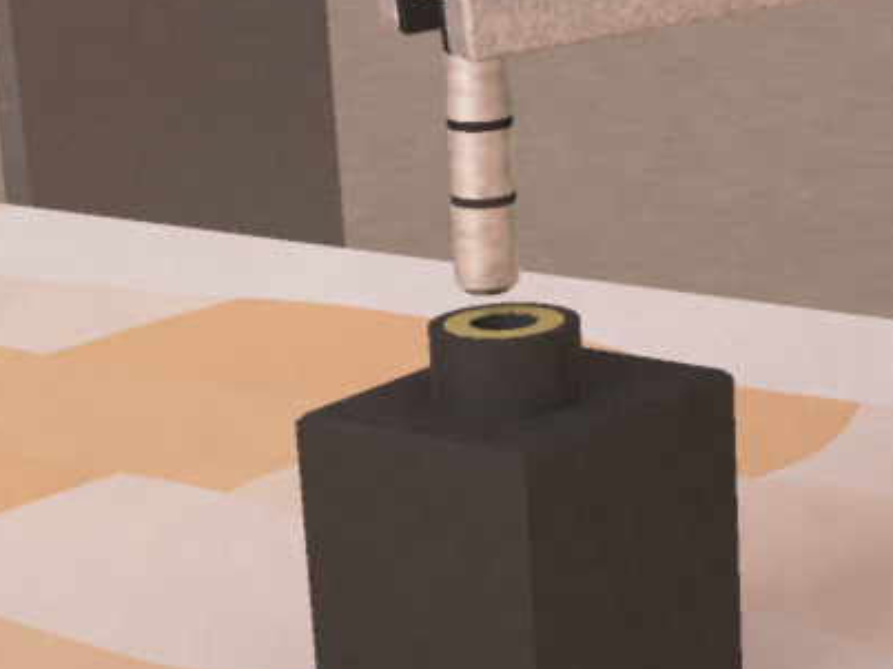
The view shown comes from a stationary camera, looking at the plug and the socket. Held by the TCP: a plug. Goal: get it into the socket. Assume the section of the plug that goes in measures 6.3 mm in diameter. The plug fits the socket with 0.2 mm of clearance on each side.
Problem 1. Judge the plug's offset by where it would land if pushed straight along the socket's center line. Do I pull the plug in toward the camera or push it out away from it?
Pull it in toward the camera, 4.5 mm.
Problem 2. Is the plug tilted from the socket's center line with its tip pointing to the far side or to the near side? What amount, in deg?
2.4 degrees to the far side
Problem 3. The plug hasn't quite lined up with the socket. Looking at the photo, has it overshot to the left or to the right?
It has overshot to the left.
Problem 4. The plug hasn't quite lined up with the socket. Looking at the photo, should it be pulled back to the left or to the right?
It should be pulled back to the right.
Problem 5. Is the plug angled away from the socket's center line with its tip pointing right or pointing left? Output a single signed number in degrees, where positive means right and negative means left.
-0.6
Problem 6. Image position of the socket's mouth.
[503, 321]
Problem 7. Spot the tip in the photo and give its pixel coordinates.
[487, 289]
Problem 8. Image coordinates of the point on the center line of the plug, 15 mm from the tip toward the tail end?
[480, 140]
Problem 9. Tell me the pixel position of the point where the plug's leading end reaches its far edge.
[487, 283]
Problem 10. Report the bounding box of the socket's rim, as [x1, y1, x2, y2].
[469, 312, 538, 331]
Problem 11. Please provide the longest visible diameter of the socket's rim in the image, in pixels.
70
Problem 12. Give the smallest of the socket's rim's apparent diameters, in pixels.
18
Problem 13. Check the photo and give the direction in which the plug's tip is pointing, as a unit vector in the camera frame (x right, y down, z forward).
[0.05, 0.93, 0.37]
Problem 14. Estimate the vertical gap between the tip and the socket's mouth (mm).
2.2
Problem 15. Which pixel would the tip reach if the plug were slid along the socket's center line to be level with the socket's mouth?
[489, 311]
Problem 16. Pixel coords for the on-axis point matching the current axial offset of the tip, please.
[502, 299]
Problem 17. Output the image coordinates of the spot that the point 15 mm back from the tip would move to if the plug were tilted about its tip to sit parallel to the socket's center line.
[478, 138]
